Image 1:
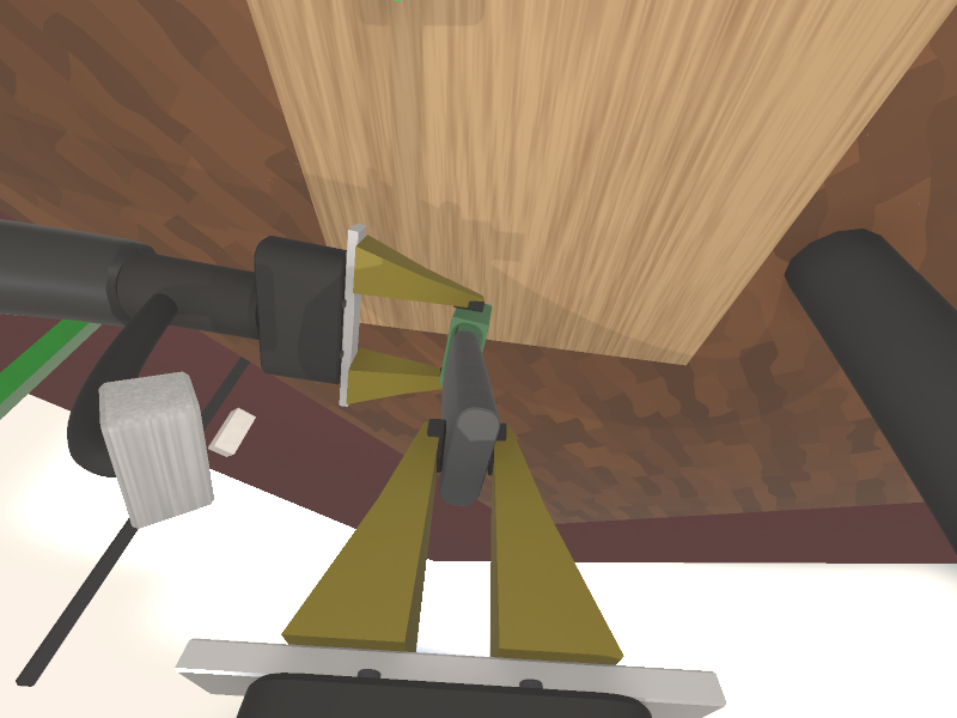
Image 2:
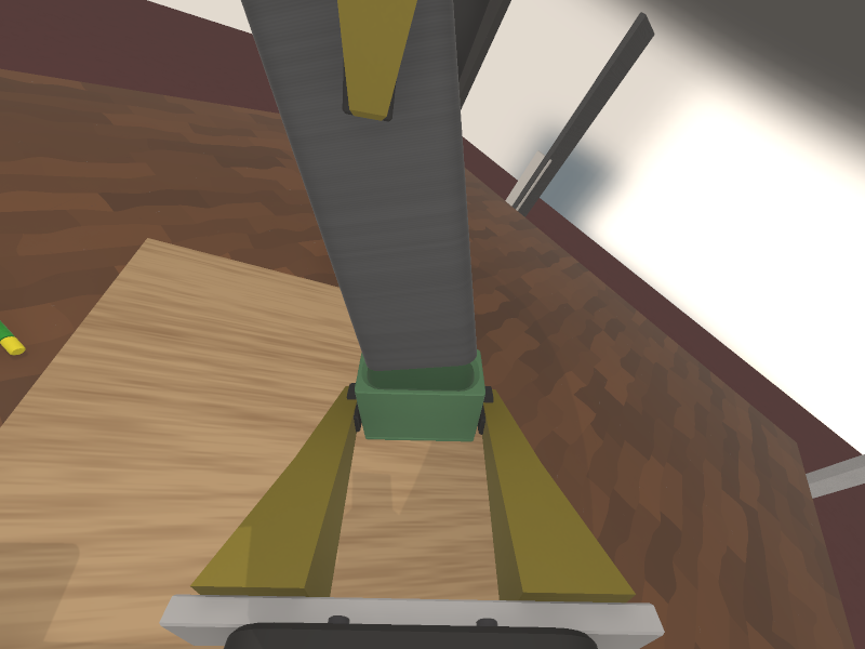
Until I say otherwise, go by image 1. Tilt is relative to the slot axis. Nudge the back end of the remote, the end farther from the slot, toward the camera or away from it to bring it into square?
Away from it

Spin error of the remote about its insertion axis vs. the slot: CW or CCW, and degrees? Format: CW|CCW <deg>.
CW 2

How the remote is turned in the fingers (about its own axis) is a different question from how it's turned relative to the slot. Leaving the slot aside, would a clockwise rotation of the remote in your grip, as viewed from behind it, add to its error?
Yes

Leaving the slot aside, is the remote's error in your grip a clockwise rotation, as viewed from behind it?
Yes

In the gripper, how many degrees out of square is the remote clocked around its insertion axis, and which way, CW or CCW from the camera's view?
11° CW

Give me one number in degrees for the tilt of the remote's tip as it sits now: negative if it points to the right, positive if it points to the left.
+7°
